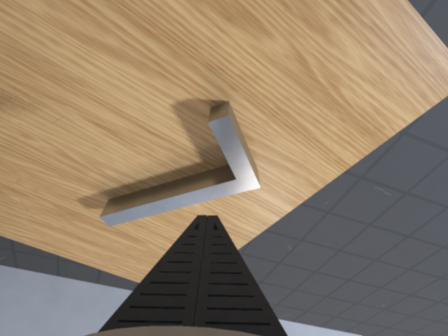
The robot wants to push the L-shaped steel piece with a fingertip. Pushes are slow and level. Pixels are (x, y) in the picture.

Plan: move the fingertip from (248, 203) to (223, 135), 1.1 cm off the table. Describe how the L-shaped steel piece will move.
It slides, and turns counterclockwise by about 35° (seen from above).
